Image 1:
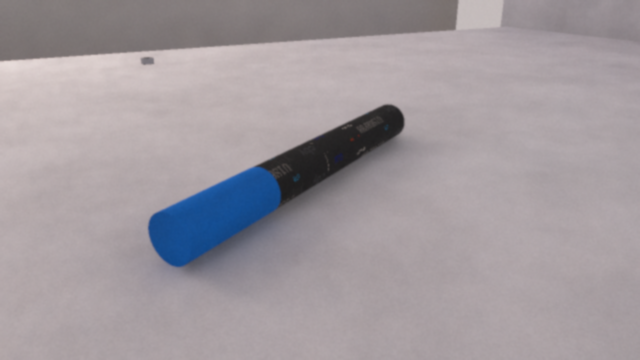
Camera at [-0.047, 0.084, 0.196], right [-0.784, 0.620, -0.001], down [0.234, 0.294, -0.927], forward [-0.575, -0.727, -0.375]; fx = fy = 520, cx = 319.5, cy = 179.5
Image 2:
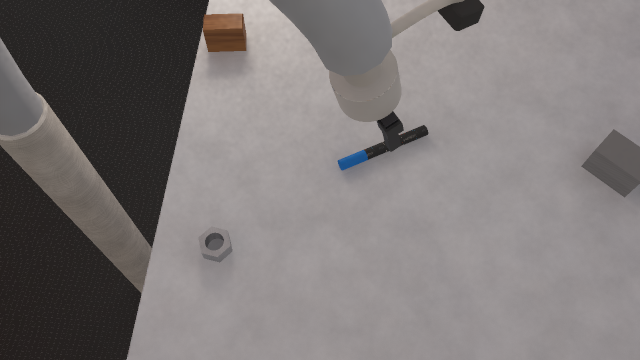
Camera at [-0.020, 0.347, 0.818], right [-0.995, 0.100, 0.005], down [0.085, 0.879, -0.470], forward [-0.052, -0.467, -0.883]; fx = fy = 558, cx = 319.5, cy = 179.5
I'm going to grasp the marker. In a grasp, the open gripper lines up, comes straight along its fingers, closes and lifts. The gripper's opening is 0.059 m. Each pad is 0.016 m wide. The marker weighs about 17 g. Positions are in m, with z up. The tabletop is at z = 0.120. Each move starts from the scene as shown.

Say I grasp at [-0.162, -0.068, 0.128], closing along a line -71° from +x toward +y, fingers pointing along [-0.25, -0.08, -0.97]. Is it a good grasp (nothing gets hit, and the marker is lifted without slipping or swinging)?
Yes.

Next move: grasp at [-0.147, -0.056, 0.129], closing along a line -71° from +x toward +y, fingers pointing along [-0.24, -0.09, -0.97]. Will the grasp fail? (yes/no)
no

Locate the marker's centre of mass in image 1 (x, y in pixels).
[309, 163]

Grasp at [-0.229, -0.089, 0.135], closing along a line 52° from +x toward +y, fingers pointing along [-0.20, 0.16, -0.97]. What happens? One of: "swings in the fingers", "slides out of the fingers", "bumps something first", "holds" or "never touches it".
slides out of the fingers

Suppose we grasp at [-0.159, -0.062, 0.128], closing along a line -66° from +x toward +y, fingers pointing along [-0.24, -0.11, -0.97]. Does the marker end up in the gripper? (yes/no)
yes

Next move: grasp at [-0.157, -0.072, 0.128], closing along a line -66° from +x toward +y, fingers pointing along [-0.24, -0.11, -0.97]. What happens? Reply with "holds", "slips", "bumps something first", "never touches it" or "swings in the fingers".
holds

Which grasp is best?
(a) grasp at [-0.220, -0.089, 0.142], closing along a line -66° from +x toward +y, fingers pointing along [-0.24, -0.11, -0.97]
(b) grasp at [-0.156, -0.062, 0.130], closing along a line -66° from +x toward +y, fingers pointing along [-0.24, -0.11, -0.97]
(b)

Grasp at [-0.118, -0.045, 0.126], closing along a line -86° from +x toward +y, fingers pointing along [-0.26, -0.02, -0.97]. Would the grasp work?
Yes
